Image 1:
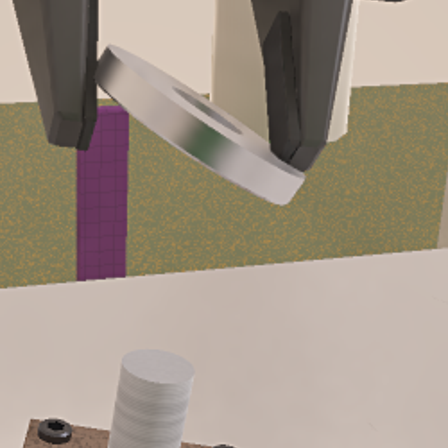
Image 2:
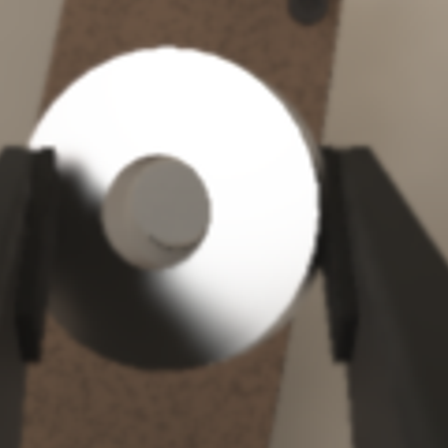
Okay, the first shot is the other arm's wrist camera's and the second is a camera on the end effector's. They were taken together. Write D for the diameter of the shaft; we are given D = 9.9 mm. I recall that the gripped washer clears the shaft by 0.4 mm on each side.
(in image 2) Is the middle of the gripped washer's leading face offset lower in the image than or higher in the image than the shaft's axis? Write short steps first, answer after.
Leading end at (176, 212), shaft at (173, 201)
Gap along the axis ≈ 30.6 mm
Pushed straight on, it lands at (178, 223)
Its miss has a component of 21.8 px down in the image
Scale that way ≈ 8.26 px/mm
Offset = 21.8 / 8.26 = 2.6 mm
Final answer: lower

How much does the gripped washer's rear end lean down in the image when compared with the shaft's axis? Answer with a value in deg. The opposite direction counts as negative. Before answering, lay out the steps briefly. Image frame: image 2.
Leading end at (176, 212)
10 mm back along its center line: (124, 208)
If it were straight, that would be at (175, 206)
The difference has a component of 1.9 px down in the image
At about 11.69 px/mm, that's 1.9 / 11.69 = 0.2 mm
Its rear end leans asin(0.2 / 10) = 1° that way, so its leading end points up in the image
Final answer: 1

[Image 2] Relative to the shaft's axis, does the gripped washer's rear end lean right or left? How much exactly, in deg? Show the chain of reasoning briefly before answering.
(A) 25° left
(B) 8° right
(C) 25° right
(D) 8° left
Leading end at (176, 212)
10 mm back along its center line: (124, 208)
If it were straight, that would be at (175, 206)
The difference has a component of 51.2 px left
At about 12.16 px/mm, that's 51.2 / 12.16 = 4.2 mm
Its rear end leans asin(4.2 / 10) = 25° that way, so its leading end points right
Final answer: A
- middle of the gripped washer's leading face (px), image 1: (189, 138)
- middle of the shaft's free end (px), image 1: (158, 365)
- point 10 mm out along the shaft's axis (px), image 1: (170, 297)
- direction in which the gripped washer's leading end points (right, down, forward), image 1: [-0.54, 0.80, 0.28]
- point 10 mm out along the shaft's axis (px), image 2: (172, 196)
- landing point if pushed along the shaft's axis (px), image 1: (151, 356)

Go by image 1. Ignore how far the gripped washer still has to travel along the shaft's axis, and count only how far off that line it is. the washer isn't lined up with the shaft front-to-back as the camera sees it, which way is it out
back, away from the camera

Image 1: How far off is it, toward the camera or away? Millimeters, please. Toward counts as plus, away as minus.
-2.4 mm
